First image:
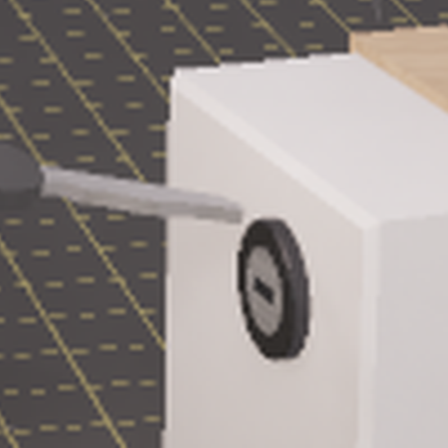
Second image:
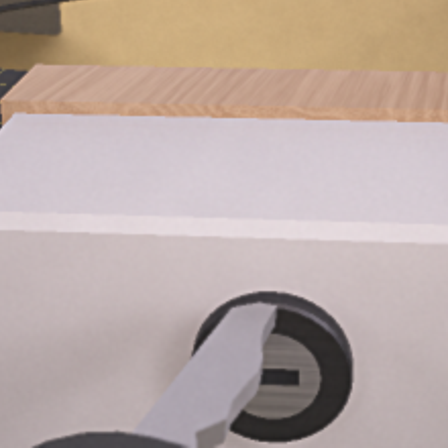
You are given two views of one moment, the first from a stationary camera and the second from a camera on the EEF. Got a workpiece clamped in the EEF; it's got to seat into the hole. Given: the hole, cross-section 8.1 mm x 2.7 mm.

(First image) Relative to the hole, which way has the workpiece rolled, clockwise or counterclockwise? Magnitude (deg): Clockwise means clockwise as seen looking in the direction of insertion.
clockwise, 3°

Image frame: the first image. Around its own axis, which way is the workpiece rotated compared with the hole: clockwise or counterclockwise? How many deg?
clockwise, 3°

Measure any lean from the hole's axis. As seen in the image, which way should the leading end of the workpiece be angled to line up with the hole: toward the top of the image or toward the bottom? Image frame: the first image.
top

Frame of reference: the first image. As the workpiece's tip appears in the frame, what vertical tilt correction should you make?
Tip tilted up

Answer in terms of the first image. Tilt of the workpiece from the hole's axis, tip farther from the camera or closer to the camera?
closer

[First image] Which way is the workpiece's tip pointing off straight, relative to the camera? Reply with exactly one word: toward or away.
toward

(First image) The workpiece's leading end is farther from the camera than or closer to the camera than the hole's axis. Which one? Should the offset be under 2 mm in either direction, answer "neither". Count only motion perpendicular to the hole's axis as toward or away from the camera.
closer

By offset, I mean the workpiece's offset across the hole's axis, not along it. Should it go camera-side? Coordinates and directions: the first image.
No.
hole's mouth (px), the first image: (264, 290)
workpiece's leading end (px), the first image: (241, 215)
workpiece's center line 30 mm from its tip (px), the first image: (53, 183)
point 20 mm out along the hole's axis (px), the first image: (145, 306)
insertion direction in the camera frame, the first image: [0.86, -0.11, 0.50]
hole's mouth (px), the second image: (270, 376)
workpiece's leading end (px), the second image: (267, 313)
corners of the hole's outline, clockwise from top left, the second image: (241, 367), (299, 369), (299, 386), (242, 383)
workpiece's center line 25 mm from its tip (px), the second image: (194, 418)
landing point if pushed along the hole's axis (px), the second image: (269, 293)
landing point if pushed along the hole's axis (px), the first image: (266, 212)
